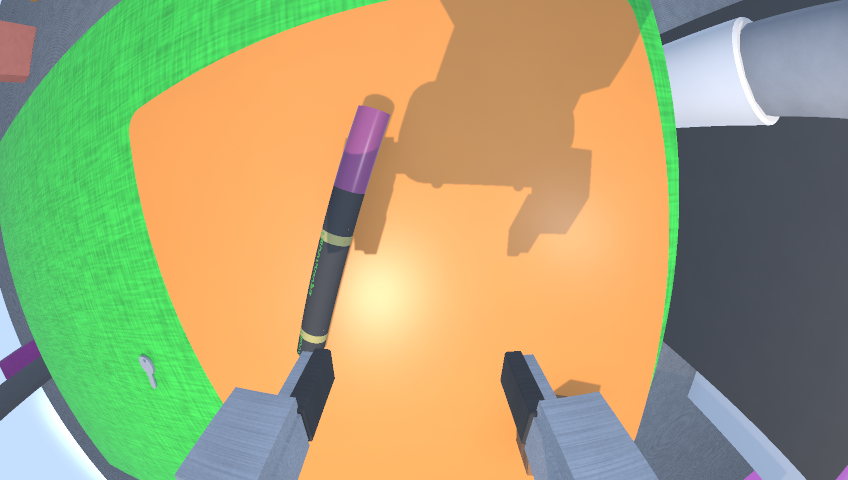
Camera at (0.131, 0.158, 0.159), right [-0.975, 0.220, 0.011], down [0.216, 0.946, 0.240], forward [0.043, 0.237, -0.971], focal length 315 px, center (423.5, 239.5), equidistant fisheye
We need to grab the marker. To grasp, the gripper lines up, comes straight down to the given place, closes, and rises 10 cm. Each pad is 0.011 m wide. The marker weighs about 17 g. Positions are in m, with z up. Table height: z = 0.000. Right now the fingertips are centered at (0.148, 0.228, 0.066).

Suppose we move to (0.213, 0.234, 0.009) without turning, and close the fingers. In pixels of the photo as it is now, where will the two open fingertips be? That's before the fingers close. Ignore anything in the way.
(262, 327) and (363, 336)

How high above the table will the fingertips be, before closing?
0.009 m

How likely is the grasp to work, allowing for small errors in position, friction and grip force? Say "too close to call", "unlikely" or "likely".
too close to call

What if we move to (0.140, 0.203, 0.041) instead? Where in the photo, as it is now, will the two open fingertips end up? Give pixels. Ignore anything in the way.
(344, 276) and (498, 278)

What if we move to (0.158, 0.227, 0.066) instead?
(308, 365) and (475, 371)

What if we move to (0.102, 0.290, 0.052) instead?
(473, 429) and (587, 415)

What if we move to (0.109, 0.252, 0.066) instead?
(448, 397) and (592, 384)
